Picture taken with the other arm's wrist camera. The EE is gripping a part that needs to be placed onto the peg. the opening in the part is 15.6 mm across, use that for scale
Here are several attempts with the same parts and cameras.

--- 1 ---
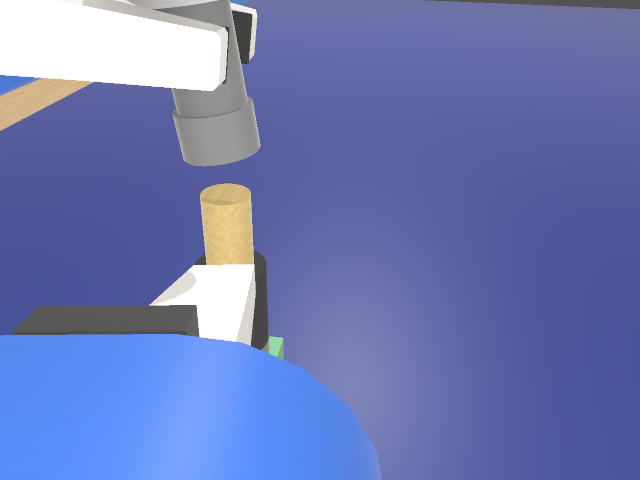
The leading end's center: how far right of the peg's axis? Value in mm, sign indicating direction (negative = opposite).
0
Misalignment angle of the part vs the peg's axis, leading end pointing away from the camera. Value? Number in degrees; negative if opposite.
-3.1

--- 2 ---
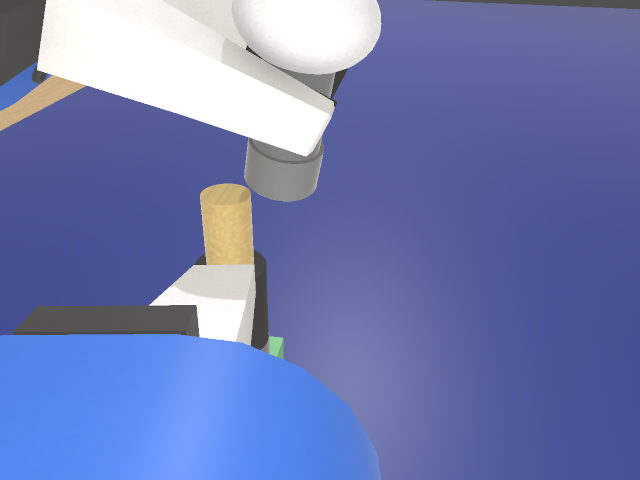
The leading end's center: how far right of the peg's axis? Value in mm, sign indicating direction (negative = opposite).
+16
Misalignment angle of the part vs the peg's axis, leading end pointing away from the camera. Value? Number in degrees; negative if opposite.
+11.4
